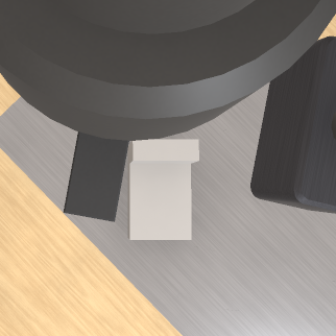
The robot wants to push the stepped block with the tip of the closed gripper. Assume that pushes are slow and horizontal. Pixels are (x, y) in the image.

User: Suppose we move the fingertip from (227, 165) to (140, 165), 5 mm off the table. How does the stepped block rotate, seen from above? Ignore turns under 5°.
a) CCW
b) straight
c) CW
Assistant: a
